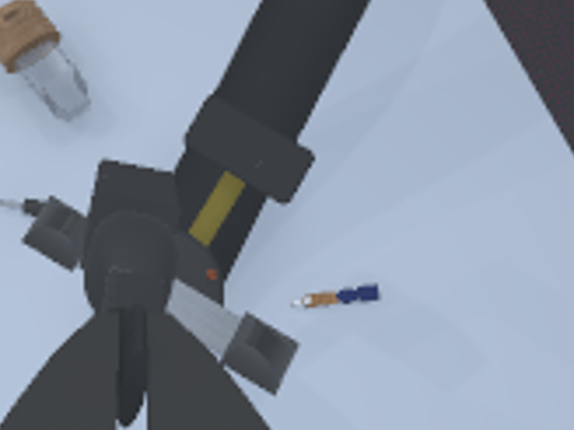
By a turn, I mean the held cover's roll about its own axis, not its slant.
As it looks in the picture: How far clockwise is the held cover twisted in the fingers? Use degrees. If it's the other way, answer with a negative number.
+10.7

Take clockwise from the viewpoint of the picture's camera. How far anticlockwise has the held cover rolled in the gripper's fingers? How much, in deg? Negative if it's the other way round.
-10.7

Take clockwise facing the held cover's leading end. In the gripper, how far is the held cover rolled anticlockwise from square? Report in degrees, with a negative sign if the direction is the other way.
+10.7
